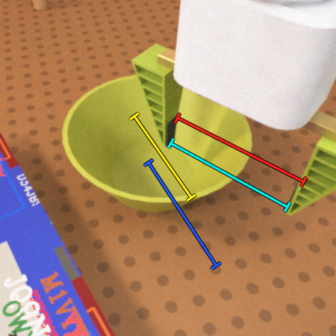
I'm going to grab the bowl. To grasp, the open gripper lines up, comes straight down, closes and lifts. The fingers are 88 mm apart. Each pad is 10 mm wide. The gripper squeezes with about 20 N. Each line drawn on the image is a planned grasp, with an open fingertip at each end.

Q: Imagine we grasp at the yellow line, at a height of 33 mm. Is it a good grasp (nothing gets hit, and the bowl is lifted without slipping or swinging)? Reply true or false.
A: false
